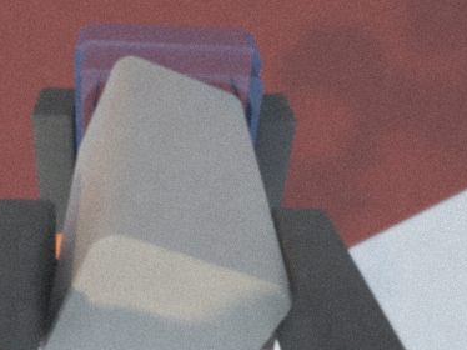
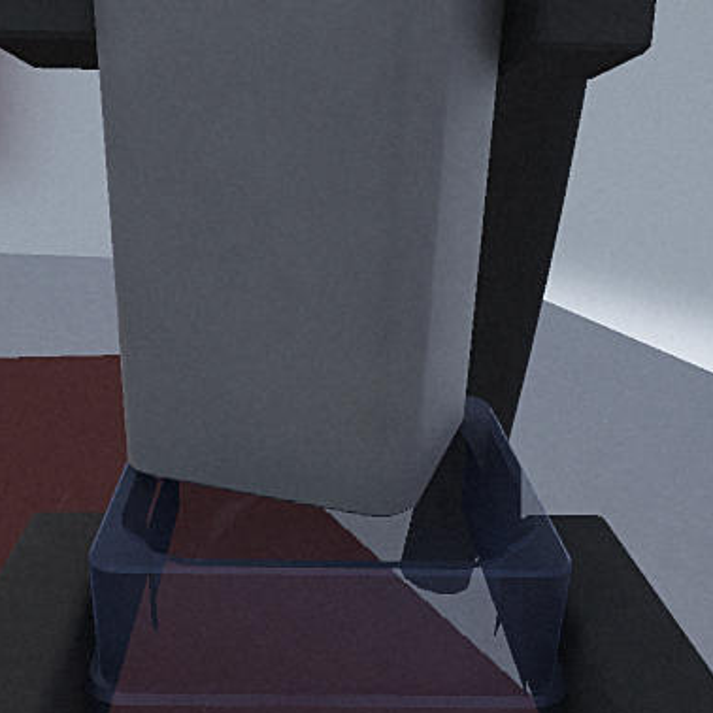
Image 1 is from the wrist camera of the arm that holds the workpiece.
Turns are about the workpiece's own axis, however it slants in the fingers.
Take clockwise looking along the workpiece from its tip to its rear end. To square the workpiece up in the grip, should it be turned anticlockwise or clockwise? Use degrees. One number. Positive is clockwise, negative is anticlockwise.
21
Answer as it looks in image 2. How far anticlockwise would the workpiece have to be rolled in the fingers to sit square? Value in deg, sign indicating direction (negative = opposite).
21
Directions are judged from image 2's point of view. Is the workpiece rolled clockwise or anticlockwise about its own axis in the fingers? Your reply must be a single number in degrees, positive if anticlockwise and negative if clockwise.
-21
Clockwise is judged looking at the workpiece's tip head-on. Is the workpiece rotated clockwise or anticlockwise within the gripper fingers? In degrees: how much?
anticlockwise, 21 degrees
